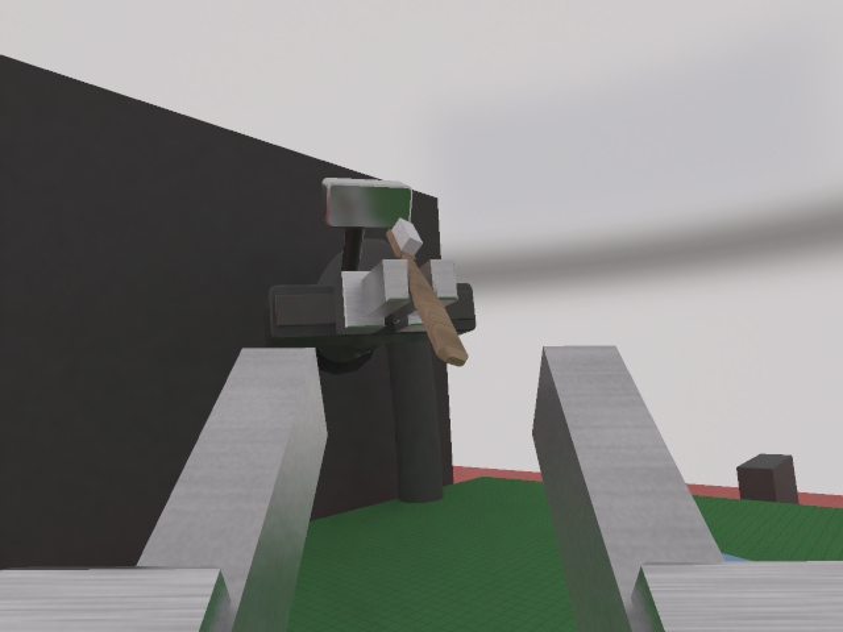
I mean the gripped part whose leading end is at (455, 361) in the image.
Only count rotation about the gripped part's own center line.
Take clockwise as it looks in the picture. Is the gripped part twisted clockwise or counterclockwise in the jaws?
Clockwise
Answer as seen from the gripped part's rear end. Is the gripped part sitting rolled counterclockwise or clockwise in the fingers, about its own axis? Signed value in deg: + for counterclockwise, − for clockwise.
24
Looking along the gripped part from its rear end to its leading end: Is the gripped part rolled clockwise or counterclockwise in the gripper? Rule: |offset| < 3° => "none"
Counterclockwise
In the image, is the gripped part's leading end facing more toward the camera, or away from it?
Toward
